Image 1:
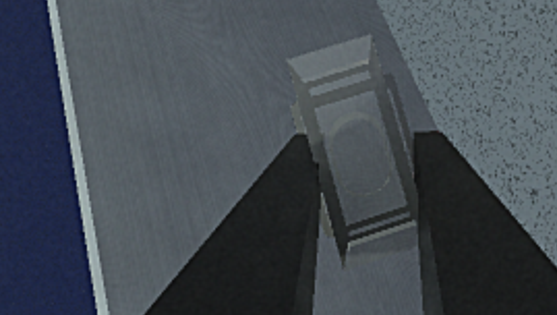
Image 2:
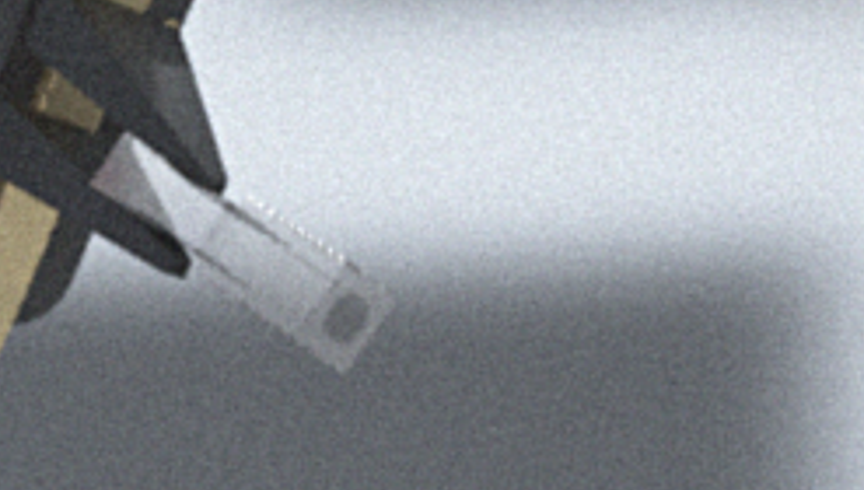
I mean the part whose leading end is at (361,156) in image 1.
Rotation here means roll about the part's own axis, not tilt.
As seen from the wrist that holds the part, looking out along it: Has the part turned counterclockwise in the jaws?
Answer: yes

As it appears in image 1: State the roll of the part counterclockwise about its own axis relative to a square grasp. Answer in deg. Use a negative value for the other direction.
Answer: 16

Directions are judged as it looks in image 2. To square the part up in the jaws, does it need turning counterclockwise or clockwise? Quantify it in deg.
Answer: counterclockwise, 16°
